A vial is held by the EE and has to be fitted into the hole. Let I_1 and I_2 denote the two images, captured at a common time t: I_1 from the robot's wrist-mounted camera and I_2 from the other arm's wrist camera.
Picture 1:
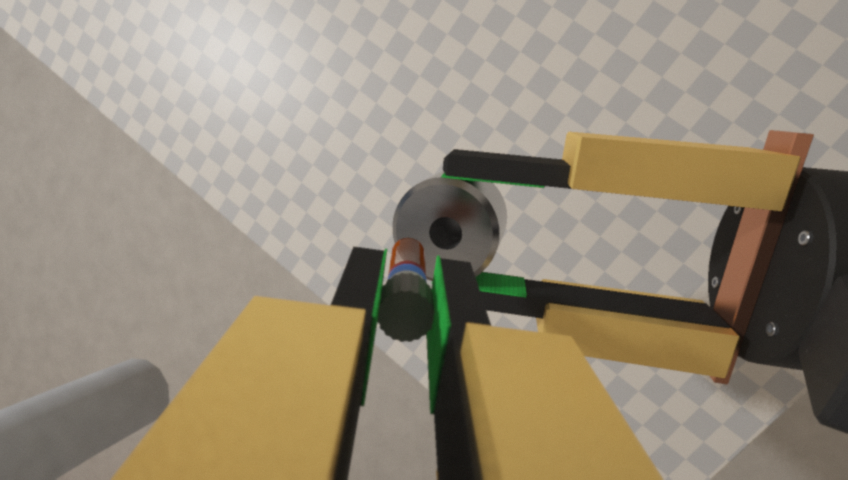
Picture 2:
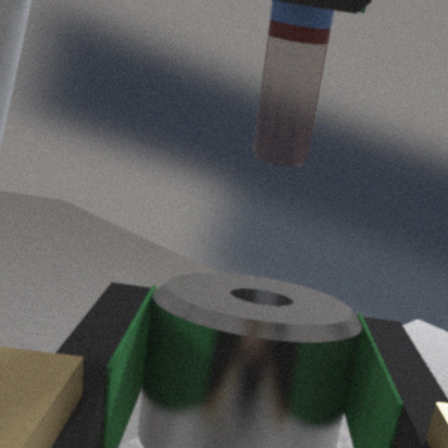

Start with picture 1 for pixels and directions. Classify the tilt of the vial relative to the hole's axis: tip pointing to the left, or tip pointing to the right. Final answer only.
Left

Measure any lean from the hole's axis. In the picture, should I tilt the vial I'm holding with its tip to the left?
No

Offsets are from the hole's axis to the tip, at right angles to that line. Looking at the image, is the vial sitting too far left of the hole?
Yes

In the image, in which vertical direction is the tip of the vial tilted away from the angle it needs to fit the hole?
Up

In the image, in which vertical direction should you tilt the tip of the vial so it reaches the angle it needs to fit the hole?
Down
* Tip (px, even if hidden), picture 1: [408, 252]
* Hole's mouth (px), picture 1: [445, 233]
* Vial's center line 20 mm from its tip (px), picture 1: [407, 274]
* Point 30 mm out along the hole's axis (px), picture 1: [425, 255]
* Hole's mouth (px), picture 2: [261, 296]
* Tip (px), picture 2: [279, 158]
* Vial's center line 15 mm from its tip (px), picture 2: [291, 83]
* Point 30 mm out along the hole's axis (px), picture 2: [285, 151]
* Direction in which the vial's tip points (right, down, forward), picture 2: [-0.14, 0.84, 0.52]
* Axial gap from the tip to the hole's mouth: 28.6 mm
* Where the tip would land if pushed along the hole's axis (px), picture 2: [258, 289]
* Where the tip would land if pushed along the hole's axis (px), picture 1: [429, 232]

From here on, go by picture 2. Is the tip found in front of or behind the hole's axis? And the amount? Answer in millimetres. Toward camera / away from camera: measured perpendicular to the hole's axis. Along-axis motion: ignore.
6.6 mm behind

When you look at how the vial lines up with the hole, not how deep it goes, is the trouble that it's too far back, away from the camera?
Yes
